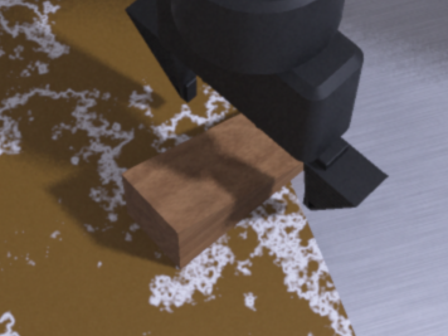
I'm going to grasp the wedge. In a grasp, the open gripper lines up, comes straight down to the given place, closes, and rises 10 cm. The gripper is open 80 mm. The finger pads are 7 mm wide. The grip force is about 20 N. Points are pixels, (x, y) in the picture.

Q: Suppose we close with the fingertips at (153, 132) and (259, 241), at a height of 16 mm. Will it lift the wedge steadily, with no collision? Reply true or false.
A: true
